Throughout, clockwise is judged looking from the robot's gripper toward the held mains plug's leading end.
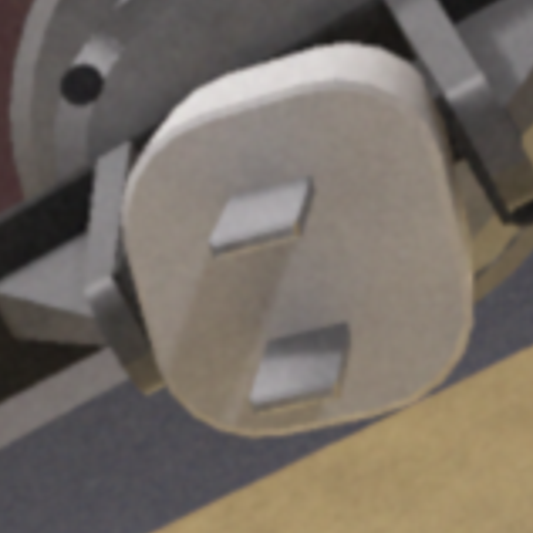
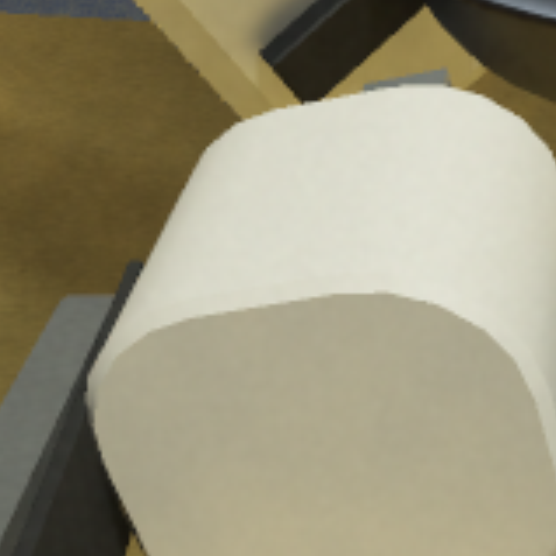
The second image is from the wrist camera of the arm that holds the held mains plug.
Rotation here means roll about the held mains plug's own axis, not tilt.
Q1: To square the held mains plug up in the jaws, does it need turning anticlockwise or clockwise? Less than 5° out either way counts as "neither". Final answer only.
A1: clockwise
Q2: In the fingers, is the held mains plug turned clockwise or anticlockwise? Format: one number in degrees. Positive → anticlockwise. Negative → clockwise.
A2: +14
